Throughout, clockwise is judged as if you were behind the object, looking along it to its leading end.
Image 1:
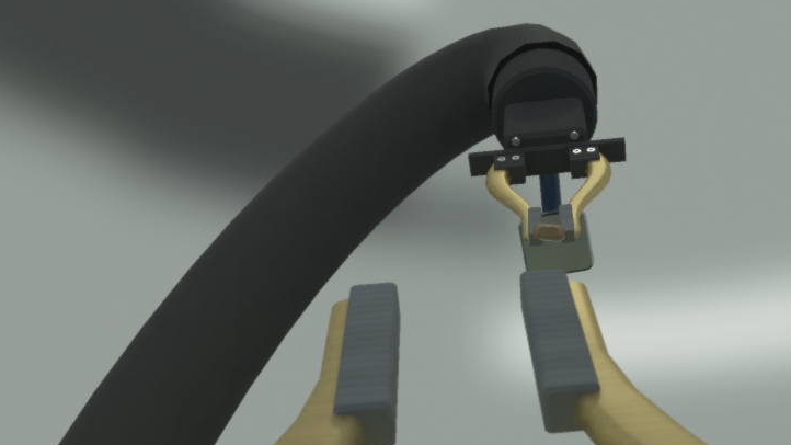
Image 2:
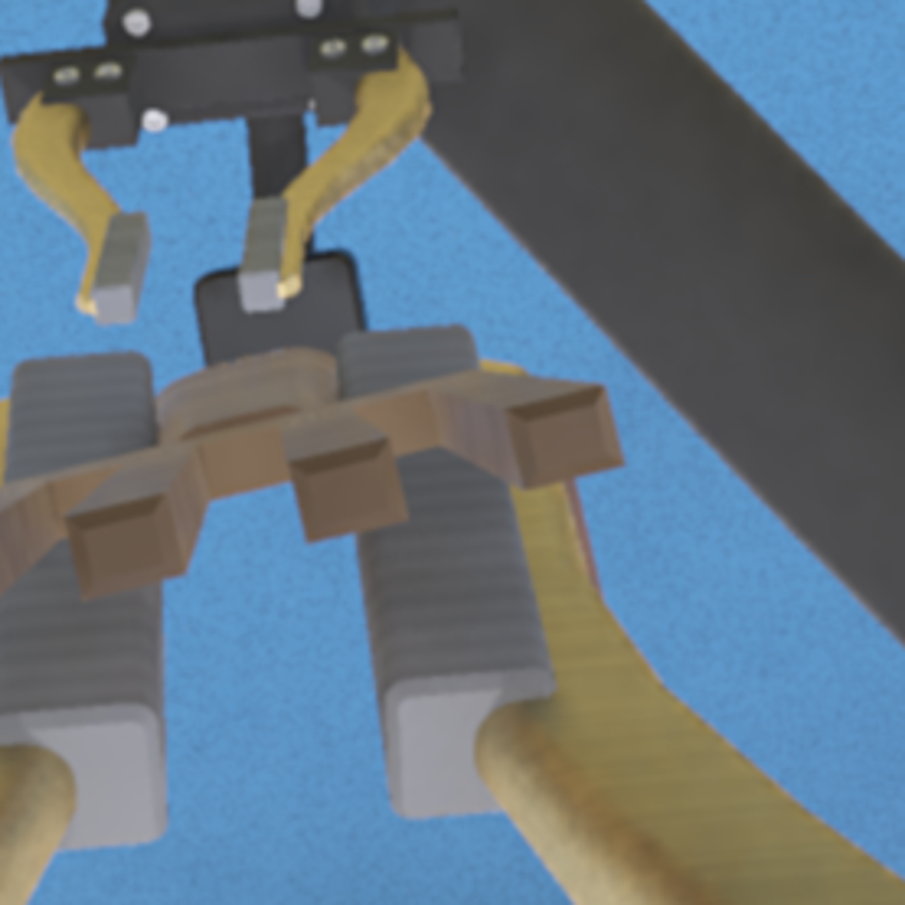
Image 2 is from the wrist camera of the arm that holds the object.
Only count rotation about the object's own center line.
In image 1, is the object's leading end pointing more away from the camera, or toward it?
toward
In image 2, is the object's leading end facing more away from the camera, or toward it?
away
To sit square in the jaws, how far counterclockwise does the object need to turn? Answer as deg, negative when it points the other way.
-9
